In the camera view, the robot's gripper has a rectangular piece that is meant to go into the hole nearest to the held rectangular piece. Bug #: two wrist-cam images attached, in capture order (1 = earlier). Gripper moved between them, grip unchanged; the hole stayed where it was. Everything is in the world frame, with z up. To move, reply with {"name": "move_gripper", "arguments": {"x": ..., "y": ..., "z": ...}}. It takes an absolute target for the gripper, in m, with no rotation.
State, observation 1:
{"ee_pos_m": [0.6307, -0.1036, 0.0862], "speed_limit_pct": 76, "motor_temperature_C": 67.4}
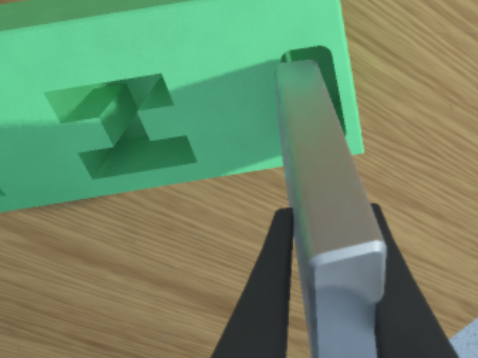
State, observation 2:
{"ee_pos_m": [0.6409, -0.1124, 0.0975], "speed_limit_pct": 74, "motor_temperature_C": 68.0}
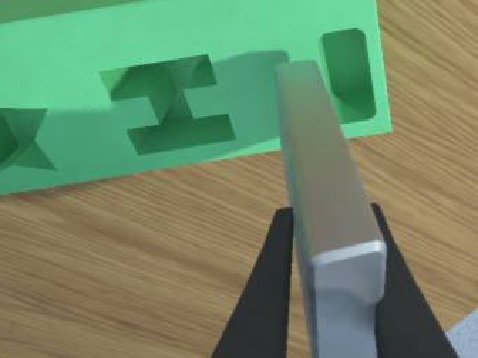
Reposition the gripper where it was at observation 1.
{"name": "move_gripper", "arguments": {"x": 0.6307, "y": -0.1036, "z": 0.0862}}

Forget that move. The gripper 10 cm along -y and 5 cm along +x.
{"name": "move_gripper", "arguments": {"x": 0.6909, "y": -0.2124, "z": 0.0975}}
